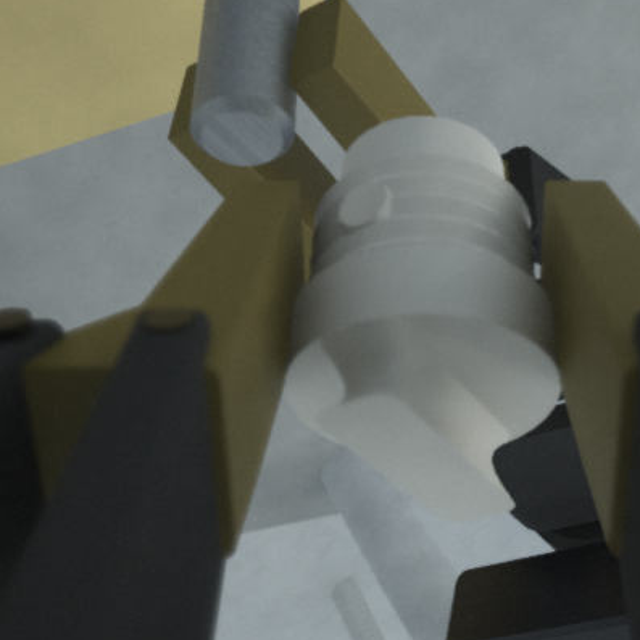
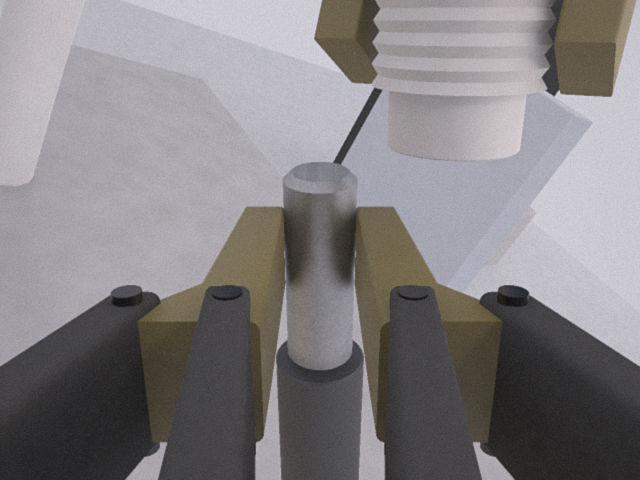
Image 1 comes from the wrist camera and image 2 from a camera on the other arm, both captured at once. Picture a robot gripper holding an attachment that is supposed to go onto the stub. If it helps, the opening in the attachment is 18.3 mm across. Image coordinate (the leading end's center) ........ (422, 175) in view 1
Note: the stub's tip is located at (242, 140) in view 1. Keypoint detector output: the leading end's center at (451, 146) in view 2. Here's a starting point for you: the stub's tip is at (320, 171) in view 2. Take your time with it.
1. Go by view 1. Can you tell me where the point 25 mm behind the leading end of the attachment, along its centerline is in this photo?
(422, 296)
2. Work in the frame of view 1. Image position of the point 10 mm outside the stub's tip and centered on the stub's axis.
(238, 185)
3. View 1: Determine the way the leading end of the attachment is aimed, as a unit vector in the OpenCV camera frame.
[-0.01, -0.78, 0.63]
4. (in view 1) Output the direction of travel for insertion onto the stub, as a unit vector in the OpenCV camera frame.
[-0.06, -0.83, 0.56]
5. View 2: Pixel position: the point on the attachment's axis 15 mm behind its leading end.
(457, 71)
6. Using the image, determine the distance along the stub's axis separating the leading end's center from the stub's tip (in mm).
10
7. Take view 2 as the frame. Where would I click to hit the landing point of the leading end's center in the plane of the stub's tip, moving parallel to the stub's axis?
(446, 193)
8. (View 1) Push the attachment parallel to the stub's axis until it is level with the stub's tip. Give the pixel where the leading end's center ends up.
(419, 128)
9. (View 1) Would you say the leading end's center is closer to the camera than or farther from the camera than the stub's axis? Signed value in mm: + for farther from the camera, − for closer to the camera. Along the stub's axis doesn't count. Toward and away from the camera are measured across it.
-4
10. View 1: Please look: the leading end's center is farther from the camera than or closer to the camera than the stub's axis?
Closer
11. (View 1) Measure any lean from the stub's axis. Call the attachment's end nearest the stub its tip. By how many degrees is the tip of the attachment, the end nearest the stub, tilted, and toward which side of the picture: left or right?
3.3° to the right
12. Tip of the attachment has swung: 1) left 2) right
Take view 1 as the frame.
2
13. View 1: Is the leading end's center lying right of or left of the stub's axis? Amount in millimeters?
30 mm right
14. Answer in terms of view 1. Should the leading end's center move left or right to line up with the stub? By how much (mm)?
30 mm left
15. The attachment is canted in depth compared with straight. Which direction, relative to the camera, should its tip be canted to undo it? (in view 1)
Toward the camera
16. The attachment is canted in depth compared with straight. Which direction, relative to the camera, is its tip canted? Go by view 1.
Away from the camera
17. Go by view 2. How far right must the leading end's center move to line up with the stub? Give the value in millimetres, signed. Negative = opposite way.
-29
